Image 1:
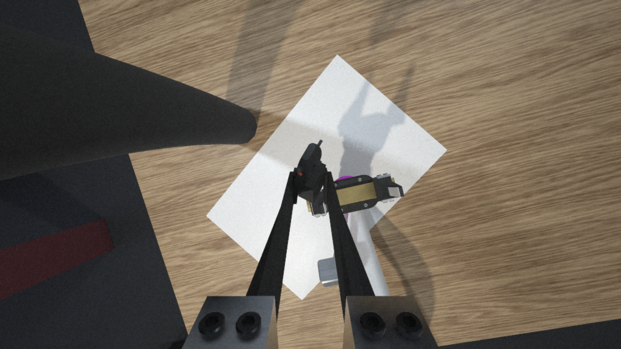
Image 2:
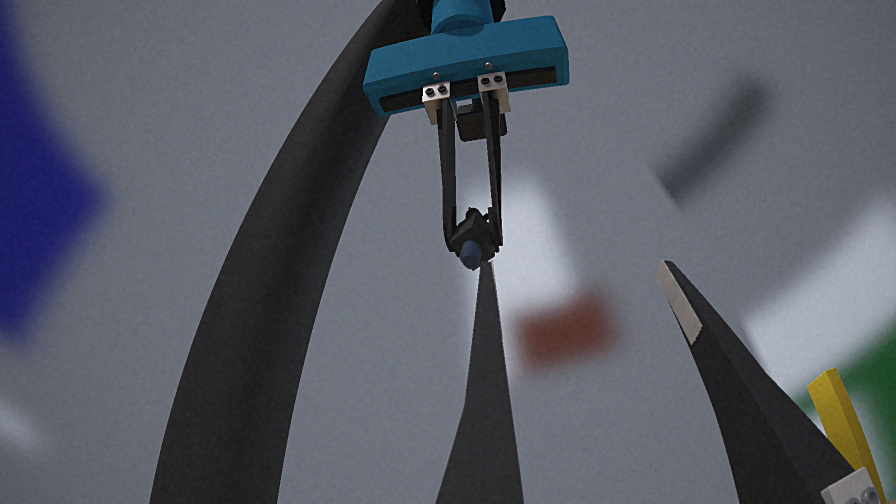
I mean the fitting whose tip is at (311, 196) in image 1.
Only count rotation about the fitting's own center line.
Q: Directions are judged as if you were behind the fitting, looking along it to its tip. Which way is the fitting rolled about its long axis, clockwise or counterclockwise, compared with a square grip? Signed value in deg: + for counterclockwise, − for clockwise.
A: -28
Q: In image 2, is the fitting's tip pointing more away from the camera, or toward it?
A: Toward
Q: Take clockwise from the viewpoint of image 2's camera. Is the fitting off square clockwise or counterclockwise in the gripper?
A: Counterclockwise
